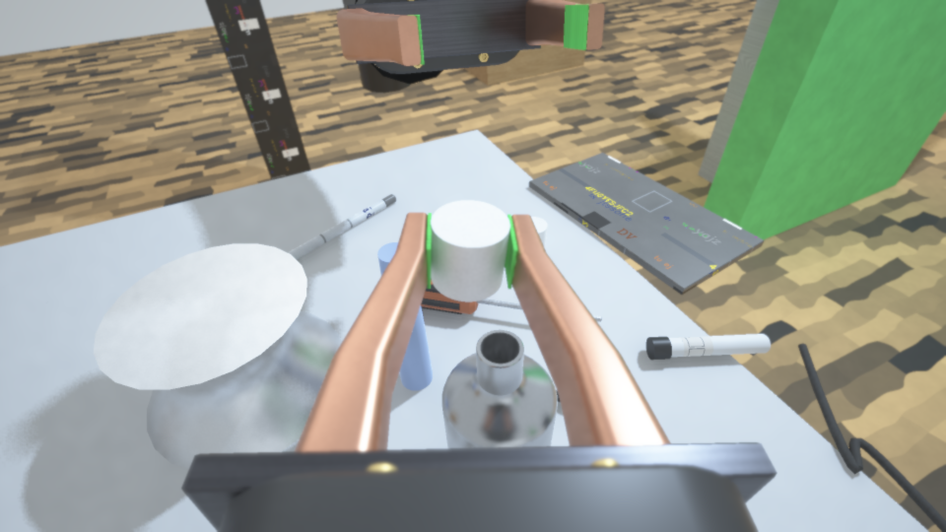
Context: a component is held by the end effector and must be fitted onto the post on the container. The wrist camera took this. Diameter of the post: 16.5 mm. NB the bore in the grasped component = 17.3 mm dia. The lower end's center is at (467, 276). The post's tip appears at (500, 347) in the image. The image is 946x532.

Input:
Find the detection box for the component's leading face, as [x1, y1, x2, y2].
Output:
[431, 253, 502, 302]
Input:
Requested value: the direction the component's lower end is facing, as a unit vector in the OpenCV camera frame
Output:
[-0.06, 0.74, 0.66]
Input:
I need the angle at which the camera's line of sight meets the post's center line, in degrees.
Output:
38°
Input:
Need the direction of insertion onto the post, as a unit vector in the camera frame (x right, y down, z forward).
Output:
[0.03, 0.74, 0.67]
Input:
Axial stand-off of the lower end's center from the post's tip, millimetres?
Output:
30 mm
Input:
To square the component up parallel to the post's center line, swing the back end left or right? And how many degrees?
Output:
left, 5°
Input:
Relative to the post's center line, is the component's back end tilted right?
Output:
yes
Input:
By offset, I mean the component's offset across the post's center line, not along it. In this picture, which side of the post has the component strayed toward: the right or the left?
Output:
It has strayed toward the left.
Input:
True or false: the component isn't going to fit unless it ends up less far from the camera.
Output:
True
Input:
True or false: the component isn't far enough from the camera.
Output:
False
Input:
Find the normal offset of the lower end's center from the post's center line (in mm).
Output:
11 mm
